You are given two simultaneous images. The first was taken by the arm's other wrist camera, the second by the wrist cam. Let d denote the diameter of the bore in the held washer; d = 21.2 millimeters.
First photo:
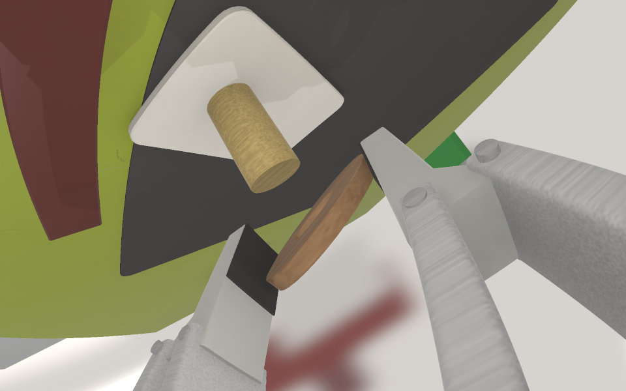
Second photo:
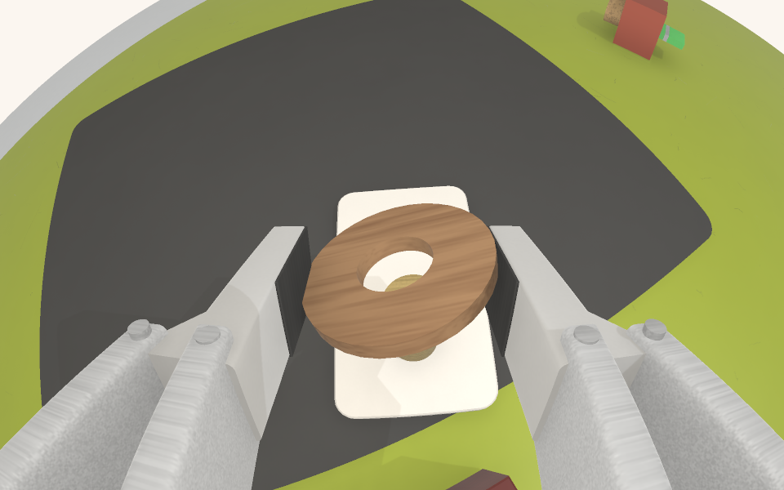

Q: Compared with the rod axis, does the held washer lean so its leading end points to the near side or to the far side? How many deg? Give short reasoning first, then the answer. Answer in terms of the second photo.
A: Leading end at (399, 276)
10 mm back along its center line: (388, 249)
If it were straight, that would be at (398, 258)
The difference has a component of 12.1 px to the far side
At about 3.44 px/mm, that's 12.1 / 3.44 = 3.5 mm
Its rear end leans asin(3.5 / 10) = 20° that way, so its leading end points to the near side
Final answer: near side, 20 deg
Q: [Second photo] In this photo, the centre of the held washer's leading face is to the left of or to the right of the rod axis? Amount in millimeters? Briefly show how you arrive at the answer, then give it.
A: Leading end at (399, 276), rod at (413, 302)
Gap along the axis ≈ 19.5 mm
Pushed straight on, it lands at (401, 303)
Its miss has a component of 11.3 px left
Scale that way ≈ 3.13 px/mm
Offset = 11.3 / 3.13 = 3.6 mm
Final answer: left, 3.6 mm
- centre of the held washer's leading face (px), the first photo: (313, 216)
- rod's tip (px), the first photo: (276, 176)
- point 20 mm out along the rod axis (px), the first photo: (305, 223)
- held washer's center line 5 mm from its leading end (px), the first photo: (324, 224)
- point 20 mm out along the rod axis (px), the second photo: (413, 275)
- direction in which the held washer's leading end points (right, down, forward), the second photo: [0.29, 0.76, 0.59]
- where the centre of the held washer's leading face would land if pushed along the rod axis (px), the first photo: (283, 170)
